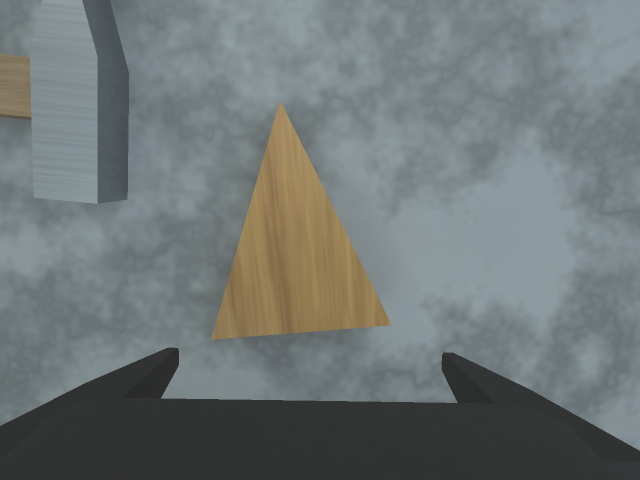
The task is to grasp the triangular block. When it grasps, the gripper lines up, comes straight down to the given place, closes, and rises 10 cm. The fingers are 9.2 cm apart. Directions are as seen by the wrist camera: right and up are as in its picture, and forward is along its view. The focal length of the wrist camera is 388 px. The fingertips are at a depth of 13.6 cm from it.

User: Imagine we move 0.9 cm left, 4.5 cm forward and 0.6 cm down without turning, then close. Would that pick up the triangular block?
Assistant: No.

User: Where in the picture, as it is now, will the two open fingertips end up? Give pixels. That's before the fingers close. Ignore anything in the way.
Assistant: (194, 338) and (391, 342)

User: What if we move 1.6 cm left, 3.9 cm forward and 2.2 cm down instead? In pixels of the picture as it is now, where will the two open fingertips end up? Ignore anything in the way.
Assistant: (175, 379) and (380, 383)

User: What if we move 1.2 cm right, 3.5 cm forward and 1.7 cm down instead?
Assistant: (234, 370) and (443, 374)

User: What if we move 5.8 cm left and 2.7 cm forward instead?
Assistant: (63, 336) and (284, 340)

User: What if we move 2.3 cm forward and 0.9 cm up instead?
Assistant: (199, 317) and (424, 321)

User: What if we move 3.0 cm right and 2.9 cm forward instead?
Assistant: (275, 335) and (491, 339)

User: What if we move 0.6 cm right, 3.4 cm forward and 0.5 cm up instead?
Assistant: (221, 320) and (431, 324)
